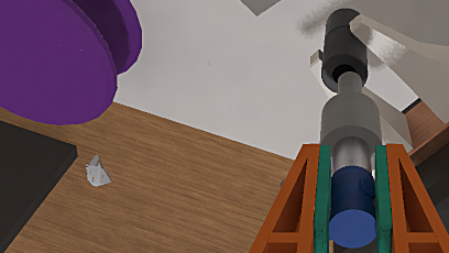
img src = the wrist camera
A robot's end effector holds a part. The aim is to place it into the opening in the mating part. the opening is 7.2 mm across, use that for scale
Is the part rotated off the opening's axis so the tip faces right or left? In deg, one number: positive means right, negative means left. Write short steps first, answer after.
Tip at [349, 81]
50 mm back along its center line: [352, 206]
If it were straight, that would be at [348, 202]
The difference has a component of 4.2 px right
At about 4.73 px/mm, that's 4.2 / 4.73 = 0.9 mm
Its tail end leans asin(0.9 / 50) = 1° that way, so its tip points left
Answer: -1
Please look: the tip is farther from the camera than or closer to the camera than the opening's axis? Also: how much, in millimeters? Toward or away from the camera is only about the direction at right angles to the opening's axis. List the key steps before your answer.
Tip at [349, 81], opening at [344, 74]
Gap along the axis ≈ 3.0 mm
Pushed straight in, it lands at [349, 76]
Its miss has a component of 1.4 px farther from the camera
Scale that way ≈ 2.99 px/mm
Offset = 1.4 / 2.99 = 0.5 mm
Answer: farther, 0.5 mm
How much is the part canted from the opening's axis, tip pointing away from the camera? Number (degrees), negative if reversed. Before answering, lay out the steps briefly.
If it were straight, the part would be seen about 30° from end-on
It's seen about 31° from end-on
Its tail end leans 31 - 30 = 1° farther from the camera, so its tip points closer to the camera
Answer: -1
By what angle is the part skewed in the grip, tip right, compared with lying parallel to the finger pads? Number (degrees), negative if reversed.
-1
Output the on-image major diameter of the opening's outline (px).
24 px
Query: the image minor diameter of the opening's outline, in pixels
21 px
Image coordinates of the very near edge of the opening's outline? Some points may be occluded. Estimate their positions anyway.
[344, 64]
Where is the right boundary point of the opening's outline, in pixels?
[356, 75]
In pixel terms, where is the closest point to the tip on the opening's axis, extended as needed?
[344, 80]
